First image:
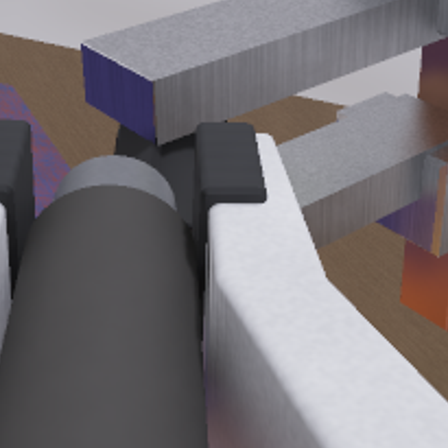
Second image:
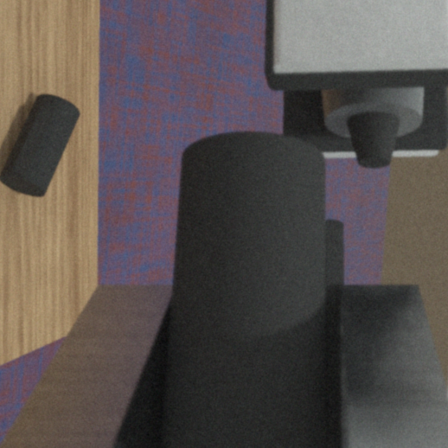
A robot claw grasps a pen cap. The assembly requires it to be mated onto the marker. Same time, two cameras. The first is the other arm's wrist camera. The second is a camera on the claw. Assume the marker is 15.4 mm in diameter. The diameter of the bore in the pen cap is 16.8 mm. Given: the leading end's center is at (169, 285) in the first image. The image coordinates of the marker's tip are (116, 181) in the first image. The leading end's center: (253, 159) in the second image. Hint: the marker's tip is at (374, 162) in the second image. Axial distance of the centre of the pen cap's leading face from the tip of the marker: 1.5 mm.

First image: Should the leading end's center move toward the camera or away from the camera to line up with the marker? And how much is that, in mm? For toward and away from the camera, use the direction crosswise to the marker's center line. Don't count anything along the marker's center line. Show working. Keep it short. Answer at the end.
The first image: leading end at (169, 285), marker at (116, 181)
The second image: leading end at (253, 159), marker at (374, 162)
Let g be the gap along the axis, d the offset away from the first image's camera, and s the offset to the right in the first image
s ≈ 6.8 mm
In the first image it looks -12.7 mm out along the axis: 0.5 g - 0.86 d + 0.05 s = -12.7
In the second image it looks -0.9 mm out along the axis: 0.94 g - 0.34 s = -0.9
Solving: g = 1.5 mm, d = 16.0 mm
=> 16.0 mm toward
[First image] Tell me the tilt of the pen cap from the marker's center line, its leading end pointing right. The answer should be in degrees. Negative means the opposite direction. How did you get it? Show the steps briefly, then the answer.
Leading end at (169, 285)
30 mm back along its center line: (173, 170)
If it were straight, that would be at (167, 170)
The difference has a component of 6.3 px right
At about 6.43 px/mm, that's 6.3 / 6.43 = 1.0 mm
Its rear end leans asin(1.0 / 30) = 2° that way, so its leading end points left
=> -2
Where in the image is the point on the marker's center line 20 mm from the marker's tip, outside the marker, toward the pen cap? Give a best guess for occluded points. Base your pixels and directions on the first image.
(122, 108)
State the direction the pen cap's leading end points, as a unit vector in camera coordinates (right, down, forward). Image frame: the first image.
[-0.02, 0.46, -0.89]
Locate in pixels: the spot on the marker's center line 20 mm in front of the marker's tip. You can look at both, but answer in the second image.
(377, 306)
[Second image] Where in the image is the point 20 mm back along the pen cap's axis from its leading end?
(248, 309)
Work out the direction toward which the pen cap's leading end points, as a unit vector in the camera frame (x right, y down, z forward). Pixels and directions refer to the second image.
[0.00, -0.92, 0.40]
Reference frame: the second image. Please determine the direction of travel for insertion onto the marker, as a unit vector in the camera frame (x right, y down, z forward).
[0.00, -0.93, 0.37]
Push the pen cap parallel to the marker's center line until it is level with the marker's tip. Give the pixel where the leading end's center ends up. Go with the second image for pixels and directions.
(254, 148)
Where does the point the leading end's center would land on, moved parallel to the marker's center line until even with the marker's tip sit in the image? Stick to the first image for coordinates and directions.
(169, 292)
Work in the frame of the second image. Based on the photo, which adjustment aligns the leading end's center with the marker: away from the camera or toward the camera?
away
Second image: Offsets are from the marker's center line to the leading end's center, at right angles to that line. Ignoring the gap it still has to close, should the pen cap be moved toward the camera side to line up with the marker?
No
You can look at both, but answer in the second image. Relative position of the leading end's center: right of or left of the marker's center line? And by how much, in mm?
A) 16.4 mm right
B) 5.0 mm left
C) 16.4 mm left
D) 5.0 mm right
C
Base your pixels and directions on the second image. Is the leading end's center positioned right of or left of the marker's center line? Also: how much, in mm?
16.4 mm left
